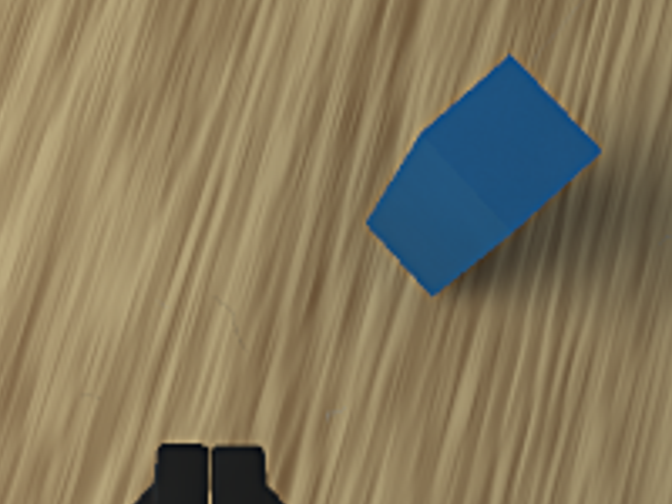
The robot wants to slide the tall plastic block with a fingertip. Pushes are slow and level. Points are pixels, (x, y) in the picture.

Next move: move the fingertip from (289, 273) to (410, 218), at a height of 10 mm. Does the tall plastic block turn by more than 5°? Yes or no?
Yes
